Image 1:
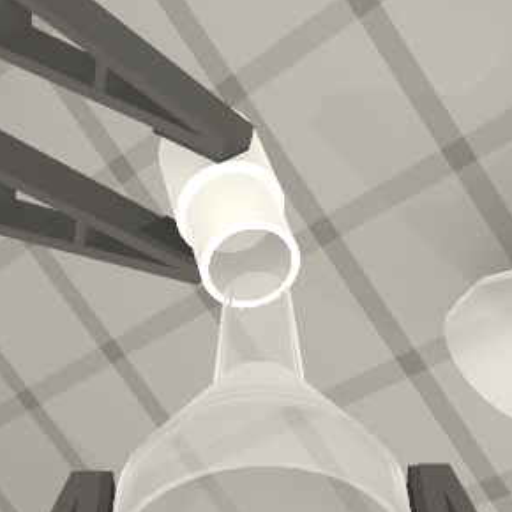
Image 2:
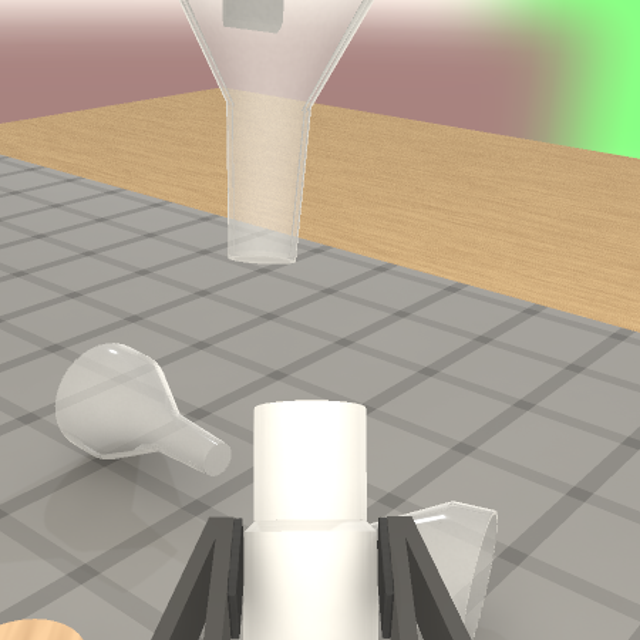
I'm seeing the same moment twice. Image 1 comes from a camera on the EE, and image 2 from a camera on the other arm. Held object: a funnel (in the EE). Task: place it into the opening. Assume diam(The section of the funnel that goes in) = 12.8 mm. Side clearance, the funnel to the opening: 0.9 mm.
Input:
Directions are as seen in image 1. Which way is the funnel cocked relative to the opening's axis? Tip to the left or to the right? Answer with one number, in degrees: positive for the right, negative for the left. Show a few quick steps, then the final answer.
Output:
Tip at (257, 300)
30 mm back along its center line: (259, 432)
If it were straight, that would be at (302, 426)
The difference has a component of 41.9 px to the left
At about 7.68 px/mm, that's 41.9 / 7.68 = 5.5 mm
Its back end leans asin(5.5 / 30) = 11° that way, so its tip points to the right
=> 11
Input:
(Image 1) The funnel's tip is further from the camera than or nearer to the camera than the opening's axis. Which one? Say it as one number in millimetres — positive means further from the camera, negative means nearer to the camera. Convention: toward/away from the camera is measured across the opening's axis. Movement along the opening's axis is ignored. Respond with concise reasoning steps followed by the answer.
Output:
Image 1: tip at (257, 300), opening at (250, 265)
Image 2: tip at (262, 260), opening at (310, 408)
Let g be the gap along the axis, d the offset away from image 1's camera, and s the offset to the right in image 1
s ≈ -0.9 mm
In image 1 it looks 5.2 mm out along the axis: 0.56 g + 0.83 d = 5.2
In image 2 it looks 22.6 mm out along the axis: 0.99 g - 0.07 d - 0.12 s = 22.6
Solving: g = 22.1 mm, d = -8.7 mm
=> -8.7
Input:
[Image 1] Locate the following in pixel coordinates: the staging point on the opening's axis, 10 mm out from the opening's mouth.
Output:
(262, 297)
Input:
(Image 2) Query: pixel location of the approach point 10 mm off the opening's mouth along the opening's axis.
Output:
(309, 344)
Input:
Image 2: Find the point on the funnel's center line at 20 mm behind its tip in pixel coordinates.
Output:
(267, 126)
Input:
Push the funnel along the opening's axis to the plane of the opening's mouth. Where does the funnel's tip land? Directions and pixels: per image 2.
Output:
(261, 404)
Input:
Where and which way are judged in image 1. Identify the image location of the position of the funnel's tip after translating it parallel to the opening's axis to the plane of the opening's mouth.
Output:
(230, 226)
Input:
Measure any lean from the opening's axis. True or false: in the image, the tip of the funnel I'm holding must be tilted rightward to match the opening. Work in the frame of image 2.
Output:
True
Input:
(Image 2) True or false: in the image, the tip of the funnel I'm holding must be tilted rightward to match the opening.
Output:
True
